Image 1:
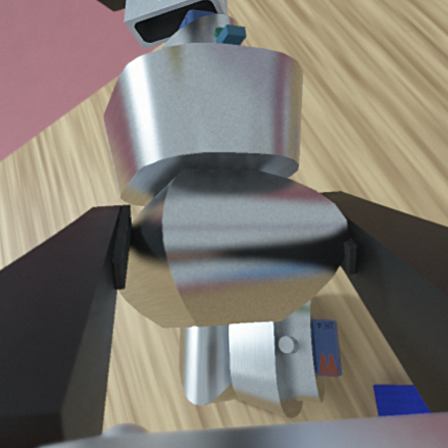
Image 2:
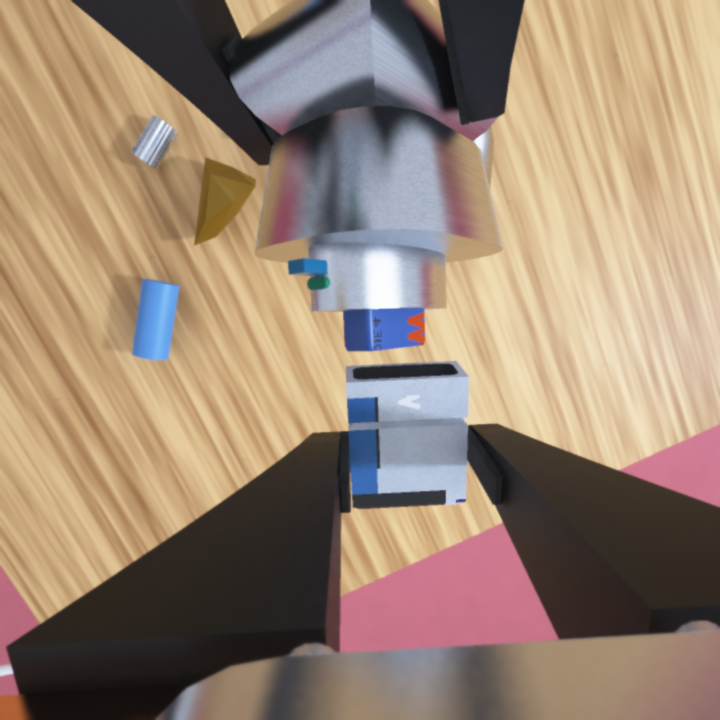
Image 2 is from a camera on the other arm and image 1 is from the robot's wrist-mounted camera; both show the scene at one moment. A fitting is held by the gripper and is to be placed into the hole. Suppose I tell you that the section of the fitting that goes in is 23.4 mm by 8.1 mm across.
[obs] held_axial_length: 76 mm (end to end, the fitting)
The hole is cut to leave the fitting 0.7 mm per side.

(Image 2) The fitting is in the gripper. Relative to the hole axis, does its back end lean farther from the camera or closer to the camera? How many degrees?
farther, 11.7°
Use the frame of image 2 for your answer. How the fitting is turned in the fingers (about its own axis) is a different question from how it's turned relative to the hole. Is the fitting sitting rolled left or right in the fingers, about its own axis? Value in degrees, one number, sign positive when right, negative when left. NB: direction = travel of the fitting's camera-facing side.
-17.1
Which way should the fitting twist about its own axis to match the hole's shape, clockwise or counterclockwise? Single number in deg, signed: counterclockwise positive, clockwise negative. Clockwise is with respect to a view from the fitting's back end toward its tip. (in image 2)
-48.9
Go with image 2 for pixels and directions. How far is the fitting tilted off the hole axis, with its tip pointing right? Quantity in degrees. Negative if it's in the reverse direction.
0.9
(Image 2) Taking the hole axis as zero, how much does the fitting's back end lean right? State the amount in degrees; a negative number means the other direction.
-0.9
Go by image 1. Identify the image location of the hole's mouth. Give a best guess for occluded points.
(176, 22)
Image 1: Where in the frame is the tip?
(189, 34)
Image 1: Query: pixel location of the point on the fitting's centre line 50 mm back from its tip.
(205, 207)
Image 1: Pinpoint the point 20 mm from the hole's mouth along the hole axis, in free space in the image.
(175, 74)
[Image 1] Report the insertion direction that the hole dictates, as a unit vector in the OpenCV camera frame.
[0.02, -0.83, 0.56]
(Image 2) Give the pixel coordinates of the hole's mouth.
(404, 371)
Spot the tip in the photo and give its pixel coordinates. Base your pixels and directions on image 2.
(387, 347)
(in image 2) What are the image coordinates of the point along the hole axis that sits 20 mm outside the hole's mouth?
(403, 287)
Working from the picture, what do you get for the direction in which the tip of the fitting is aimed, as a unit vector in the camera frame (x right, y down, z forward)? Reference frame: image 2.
[0.04, 1.00, 0.08]
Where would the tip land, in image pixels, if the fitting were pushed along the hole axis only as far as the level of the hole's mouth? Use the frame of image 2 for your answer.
(387, 370)
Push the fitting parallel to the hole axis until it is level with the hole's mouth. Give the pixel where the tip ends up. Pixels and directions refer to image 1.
(189, 20)
